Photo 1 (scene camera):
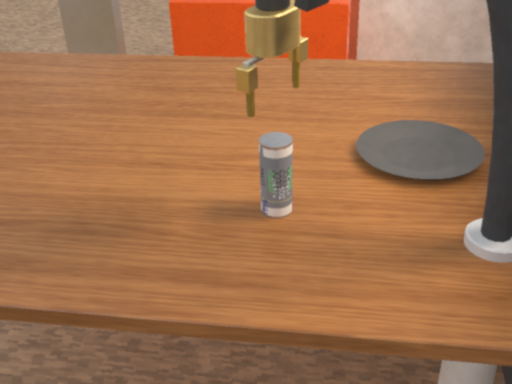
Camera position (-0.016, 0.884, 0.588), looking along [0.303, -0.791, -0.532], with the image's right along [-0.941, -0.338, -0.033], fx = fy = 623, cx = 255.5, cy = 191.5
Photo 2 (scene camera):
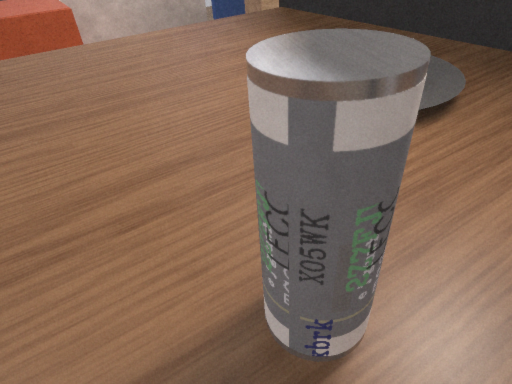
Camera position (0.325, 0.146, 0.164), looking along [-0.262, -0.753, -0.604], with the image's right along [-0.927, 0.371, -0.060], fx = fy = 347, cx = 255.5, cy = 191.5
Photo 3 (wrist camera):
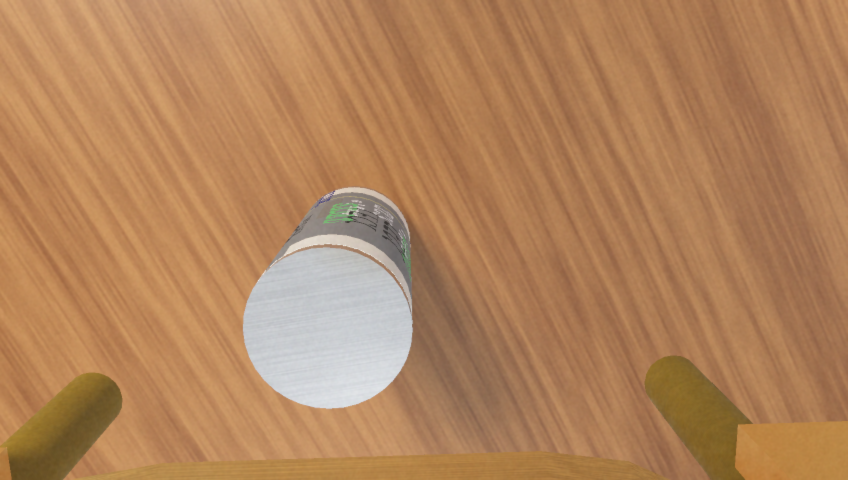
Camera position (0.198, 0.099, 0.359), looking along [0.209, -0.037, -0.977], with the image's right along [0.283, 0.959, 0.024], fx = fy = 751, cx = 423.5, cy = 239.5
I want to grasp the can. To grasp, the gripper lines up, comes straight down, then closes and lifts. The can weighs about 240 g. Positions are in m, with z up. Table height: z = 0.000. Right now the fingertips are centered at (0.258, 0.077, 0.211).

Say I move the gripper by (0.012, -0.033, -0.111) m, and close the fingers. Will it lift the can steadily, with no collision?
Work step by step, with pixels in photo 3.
Open fingertips: (163, 323) and (467, 314)
Their height above the table: 0.100 m
Way in: clear.
The fingers overlap it by 0.034 m from their tips.
Width at the pads: 0.053 m
Once gripped, the pads press on it about 10° from head-on.
Weight: about 240 g
Center of mass: (344, 275), 0.008 m horizontally from the middle of where it's gripped
The pads can hold that.
Answer: Yes.

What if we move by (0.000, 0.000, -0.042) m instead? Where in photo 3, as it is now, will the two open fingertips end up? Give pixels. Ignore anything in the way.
(183, 329) and (593, 317)

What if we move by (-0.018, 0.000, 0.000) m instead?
(92, 316) and (623, 301)
